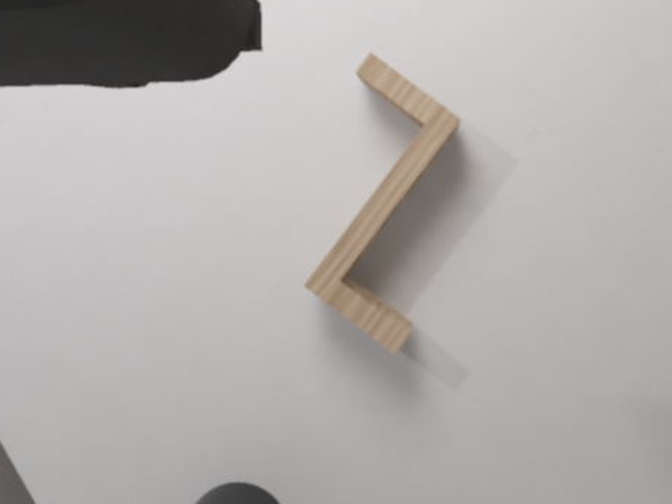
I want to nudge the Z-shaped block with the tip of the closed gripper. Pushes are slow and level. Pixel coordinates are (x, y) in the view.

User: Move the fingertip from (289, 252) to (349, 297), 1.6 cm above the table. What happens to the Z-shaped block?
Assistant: It slides, and turns counterclockwise by about 25° (seen from above).
